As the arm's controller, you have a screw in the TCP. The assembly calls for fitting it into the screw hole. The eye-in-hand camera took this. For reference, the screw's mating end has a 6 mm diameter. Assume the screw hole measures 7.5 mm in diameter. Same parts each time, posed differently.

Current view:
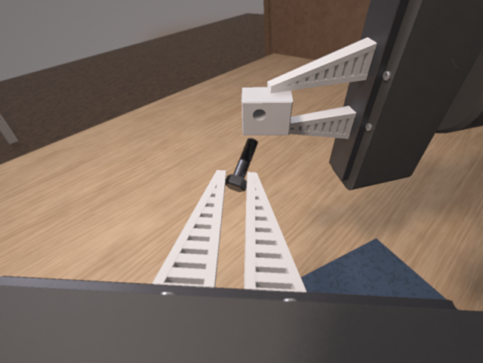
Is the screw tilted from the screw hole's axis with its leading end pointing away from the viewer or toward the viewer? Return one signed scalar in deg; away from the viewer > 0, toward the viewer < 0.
-24.5

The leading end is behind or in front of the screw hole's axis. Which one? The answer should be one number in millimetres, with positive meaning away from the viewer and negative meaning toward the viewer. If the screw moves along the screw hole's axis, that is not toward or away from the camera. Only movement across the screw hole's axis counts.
-2

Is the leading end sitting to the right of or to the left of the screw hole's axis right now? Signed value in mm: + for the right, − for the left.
-4
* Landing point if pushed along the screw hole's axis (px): (252, 112)

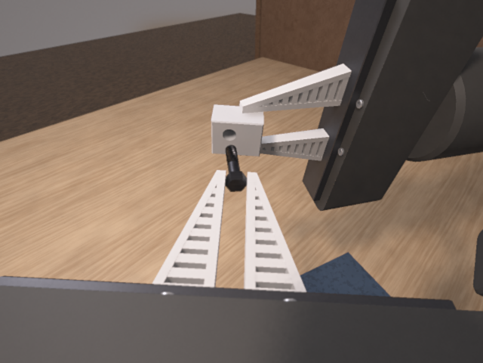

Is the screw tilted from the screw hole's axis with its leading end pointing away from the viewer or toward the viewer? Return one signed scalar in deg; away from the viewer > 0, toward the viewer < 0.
-0.3

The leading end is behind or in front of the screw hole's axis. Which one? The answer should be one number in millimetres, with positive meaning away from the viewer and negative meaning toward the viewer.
1

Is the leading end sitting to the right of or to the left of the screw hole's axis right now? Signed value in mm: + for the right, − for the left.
1
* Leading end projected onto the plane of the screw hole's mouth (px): (231, 136)

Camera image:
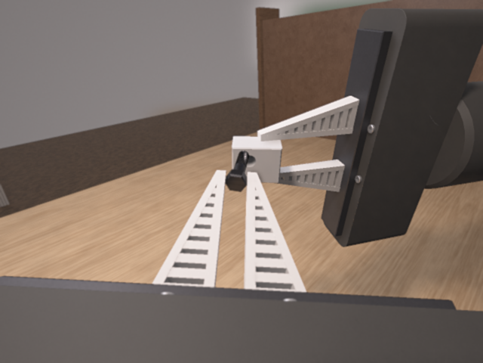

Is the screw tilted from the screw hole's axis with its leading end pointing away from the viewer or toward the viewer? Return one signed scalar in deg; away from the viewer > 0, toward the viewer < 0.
-4.5

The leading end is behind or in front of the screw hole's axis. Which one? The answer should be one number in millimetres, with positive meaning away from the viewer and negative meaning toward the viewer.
-8

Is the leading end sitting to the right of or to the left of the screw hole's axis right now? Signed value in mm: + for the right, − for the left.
-3
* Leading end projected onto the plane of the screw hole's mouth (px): (244, 148)

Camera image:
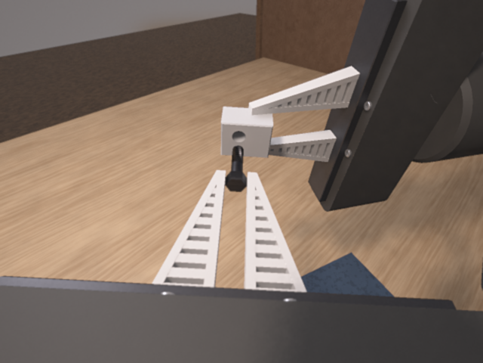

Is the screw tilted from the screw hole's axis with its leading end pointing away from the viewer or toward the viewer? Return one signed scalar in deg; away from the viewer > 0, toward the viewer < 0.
0.0

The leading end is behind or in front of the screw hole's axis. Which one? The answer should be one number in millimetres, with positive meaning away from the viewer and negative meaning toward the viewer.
0

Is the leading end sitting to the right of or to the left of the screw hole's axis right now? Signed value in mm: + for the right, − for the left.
0
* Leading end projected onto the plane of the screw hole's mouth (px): (238, 136)

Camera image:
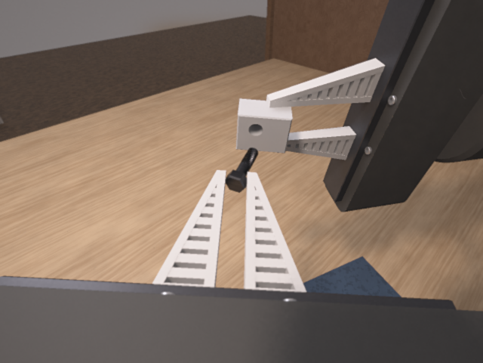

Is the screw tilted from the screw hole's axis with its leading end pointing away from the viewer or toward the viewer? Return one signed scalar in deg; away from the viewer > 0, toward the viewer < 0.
0.5

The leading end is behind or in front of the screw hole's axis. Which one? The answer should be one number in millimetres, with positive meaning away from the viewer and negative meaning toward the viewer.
7

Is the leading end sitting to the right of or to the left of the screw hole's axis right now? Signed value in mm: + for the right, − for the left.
-1
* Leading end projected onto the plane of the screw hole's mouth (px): (253, 140)

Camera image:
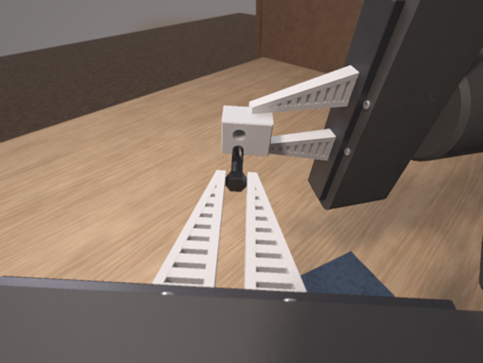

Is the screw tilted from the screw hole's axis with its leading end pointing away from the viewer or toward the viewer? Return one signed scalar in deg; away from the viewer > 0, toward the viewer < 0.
0.0

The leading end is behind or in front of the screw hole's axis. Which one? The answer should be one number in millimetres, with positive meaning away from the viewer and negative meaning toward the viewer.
0

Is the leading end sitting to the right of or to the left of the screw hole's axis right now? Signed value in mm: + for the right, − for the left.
0
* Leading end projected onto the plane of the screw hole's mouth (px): (238, 134)

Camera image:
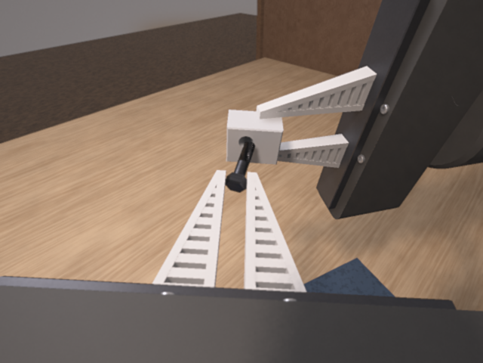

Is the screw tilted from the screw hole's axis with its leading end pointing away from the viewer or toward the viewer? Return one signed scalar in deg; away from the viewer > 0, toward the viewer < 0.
-12.9

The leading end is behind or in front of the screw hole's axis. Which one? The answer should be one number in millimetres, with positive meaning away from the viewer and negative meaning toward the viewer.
1

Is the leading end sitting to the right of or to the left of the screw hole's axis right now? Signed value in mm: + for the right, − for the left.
2
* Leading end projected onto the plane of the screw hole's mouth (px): (249, 143)

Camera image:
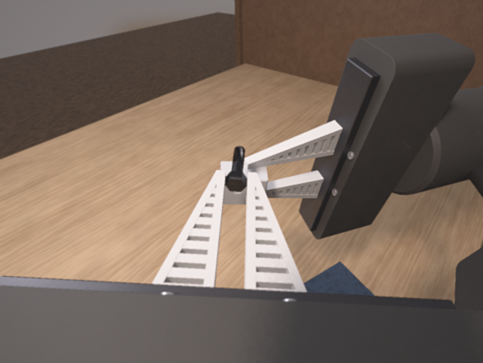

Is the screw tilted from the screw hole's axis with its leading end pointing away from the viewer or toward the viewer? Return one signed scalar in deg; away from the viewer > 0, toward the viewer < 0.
1.4

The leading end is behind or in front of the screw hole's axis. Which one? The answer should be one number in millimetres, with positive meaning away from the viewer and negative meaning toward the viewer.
-31

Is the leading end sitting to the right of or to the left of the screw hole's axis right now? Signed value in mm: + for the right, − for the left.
2
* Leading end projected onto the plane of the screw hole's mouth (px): (239, 149)
